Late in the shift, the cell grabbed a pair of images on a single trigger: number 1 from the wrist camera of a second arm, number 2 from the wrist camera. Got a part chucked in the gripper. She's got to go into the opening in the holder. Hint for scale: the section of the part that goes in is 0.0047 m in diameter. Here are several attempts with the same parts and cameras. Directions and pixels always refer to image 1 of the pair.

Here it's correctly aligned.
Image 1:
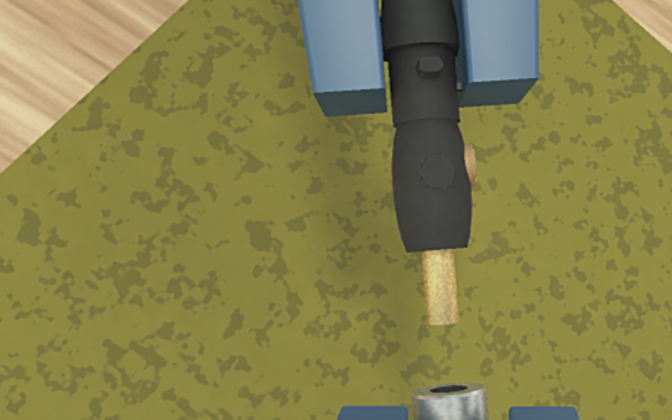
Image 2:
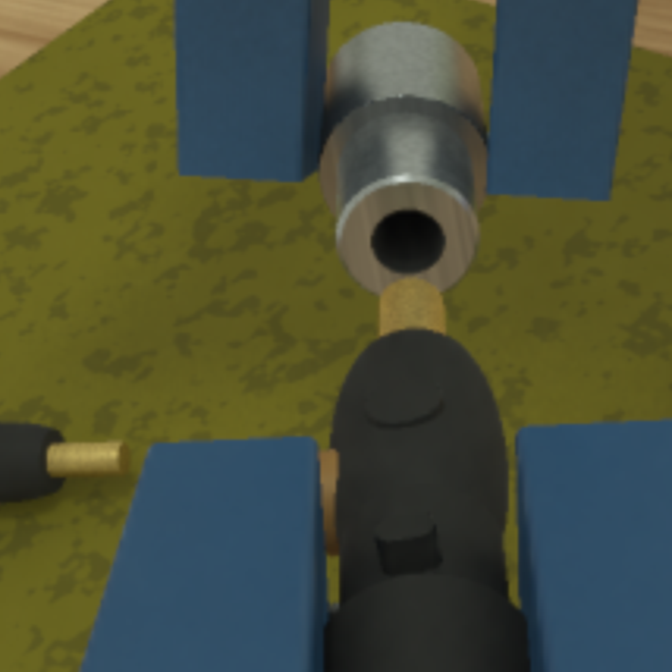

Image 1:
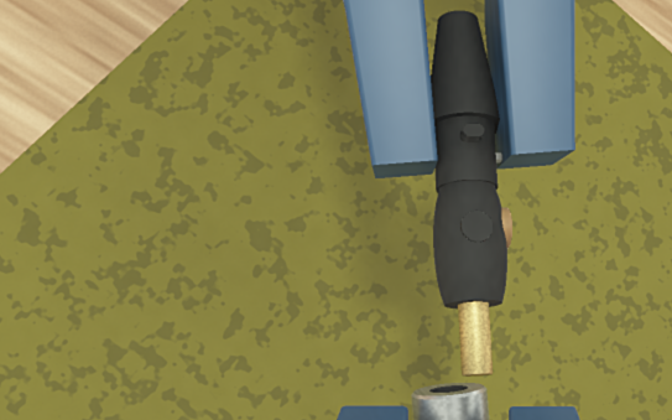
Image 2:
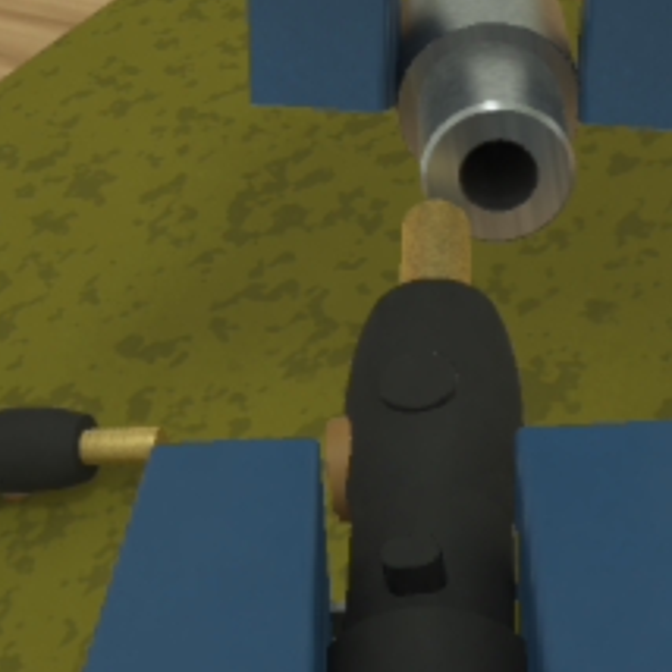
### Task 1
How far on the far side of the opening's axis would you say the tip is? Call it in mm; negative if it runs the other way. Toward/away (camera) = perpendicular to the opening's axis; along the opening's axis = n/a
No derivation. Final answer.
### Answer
3.3

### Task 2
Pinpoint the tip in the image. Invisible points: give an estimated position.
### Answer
(477, 375)

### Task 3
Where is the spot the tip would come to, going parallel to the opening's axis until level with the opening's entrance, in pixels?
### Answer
(477, 382)

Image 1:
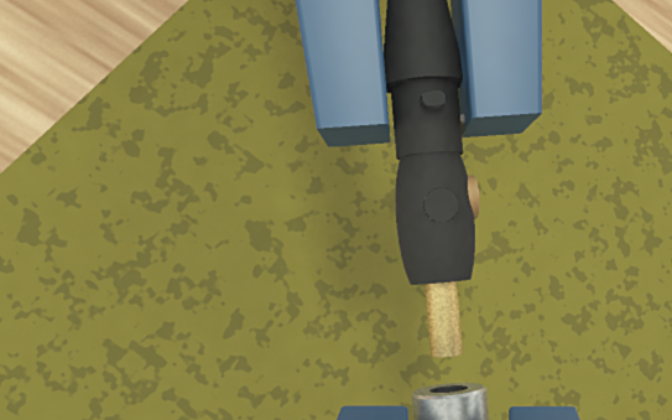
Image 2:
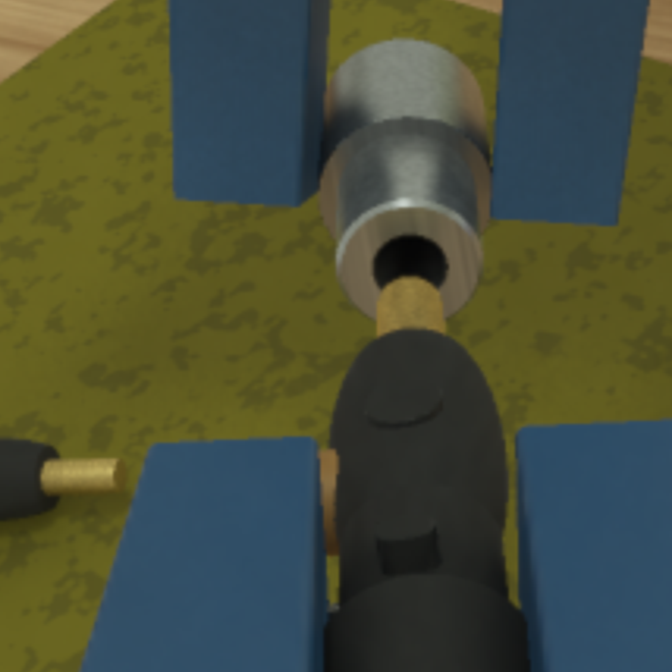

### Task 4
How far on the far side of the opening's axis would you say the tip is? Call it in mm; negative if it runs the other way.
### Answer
0.2

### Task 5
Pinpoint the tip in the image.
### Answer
(446, 354)

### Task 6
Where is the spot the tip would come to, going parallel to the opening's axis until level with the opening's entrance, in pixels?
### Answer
(449, 388)

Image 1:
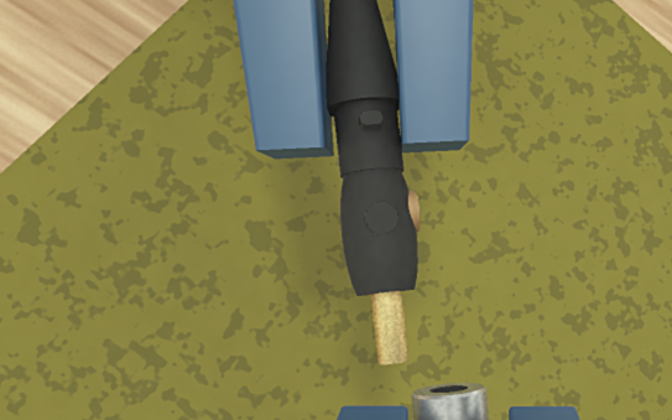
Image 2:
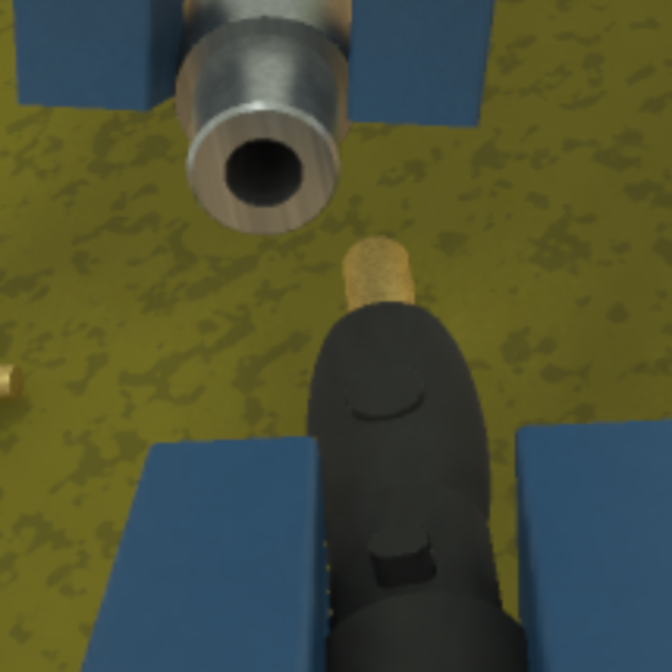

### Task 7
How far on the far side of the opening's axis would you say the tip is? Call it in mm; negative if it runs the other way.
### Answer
5.5

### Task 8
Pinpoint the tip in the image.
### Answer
(393, 362)

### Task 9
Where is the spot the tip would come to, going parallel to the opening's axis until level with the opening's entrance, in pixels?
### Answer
(395, 387)

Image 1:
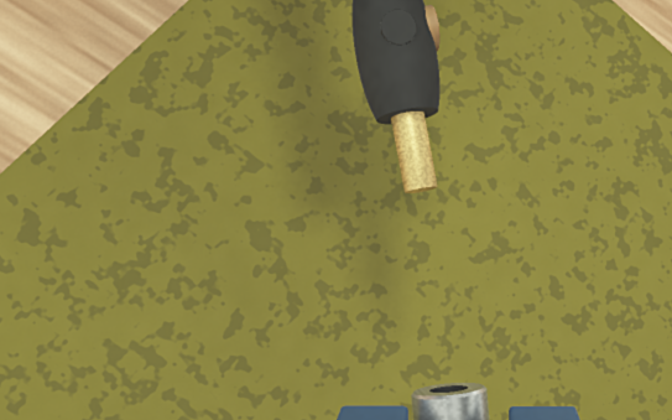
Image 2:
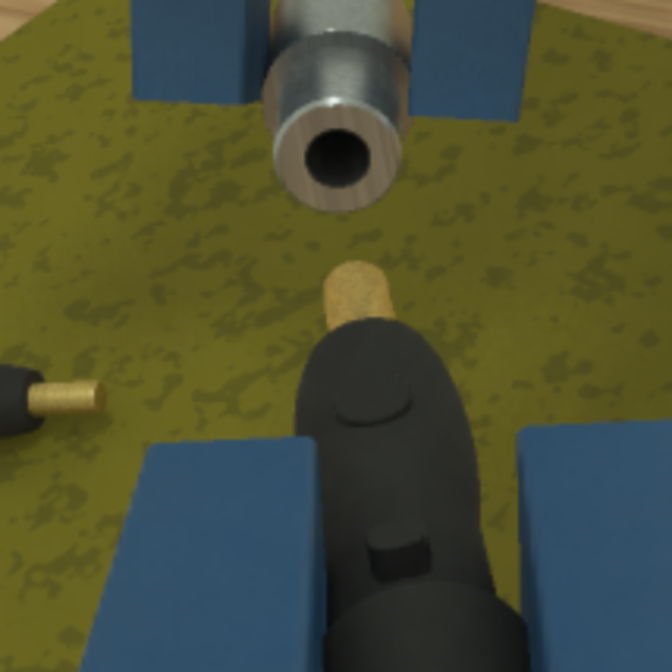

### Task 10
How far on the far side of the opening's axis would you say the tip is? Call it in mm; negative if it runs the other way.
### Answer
-3.7

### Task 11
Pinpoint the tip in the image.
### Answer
(421, 190)

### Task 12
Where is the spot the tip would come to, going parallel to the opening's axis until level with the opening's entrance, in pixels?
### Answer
(438, 394)
